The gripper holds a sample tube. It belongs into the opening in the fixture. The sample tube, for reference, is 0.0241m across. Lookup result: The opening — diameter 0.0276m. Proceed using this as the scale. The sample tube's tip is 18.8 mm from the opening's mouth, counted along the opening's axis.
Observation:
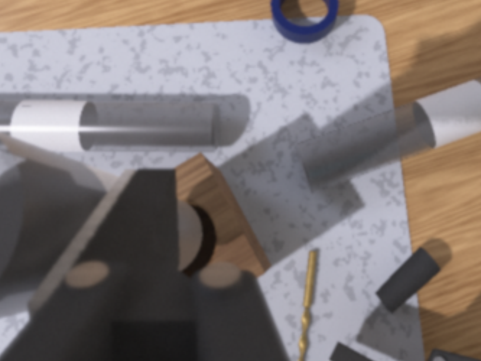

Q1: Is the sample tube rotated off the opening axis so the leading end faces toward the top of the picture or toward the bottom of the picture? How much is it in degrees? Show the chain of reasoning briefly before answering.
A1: Leading end at (165, 235)
50 mm back along its center line: (119, 233)
If it were straight, that would be at (119, 233)
The difference has a component of 0.0 px toward the bottom of the picture
At about 4.42 px/mm, that's 0.0 / 4.42 = 0.0 mm
Its rear end leans asin(0.0 / 50) = 0° that way
Answer: 0°

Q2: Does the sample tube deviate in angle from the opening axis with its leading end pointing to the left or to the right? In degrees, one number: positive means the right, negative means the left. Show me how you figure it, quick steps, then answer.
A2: Leading end at (165, 235)
50 mm back along its center line: (119, 233)
If it were straight, that would be at (119, 233)
The difference has a component of 0.0 px to the right
At about 4.12 px/mm, that's 0.0 / 4.12 = 0.0 mm
Its rear end leans asin(0.0 / 50) = 0° that way
Answer: 0

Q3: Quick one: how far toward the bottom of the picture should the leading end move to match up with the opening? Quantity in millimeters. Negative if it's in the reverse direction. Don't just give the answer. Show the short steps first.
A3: Leading end at (165, 235), opening at (178, 240)
Gap along the axis ≈ 18.8 mm
Pushed straight in, it lands at (177, 236)
Its miss has a component of 4.0 px toward the top of the picture
Scale that way ≈ 2.96 px/mm
Offset = 4.0 / 2.96 = 1.4 mm
Answer: +1.4

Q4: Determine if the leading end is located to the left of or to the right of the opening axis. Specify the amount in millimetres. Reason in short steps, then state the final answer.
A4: Leading end at (165, 235), opening at (178, 240)
Gap along the axis ≈ 18.8 mm
Pushed straight in, it lands at (177, 236)
Its miss has a component of 0.8 px to the left
Scale that way ≈ 2.76 px/mm
Offset = 0.8 / 2.76 = 0.3 mm
Answer: Left, 0.3 mm
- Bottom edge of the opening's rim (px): (174, 282)
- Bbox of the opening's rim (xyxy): [139, 201, 215, 282]
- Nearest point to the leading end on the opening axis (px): (166, 240)
